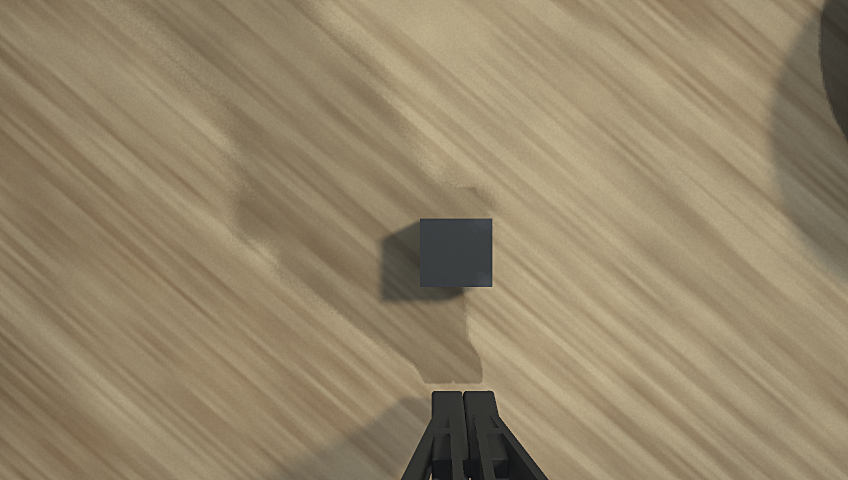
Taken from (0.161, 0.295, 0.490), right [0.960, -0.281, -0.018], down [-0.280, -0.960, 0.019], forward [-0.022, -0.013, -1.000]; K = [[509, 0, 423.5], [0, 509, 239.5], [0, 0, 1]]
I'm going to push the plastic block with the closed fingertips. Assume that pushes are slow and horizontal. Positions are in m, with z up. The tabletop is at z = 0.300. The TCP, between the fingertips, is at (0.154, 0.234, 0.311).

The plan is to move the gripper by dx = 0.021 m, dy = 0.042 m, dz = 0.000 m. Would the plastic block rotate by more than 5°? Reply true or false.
true

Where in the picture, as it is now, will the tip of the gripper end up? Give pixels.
(486, 270)
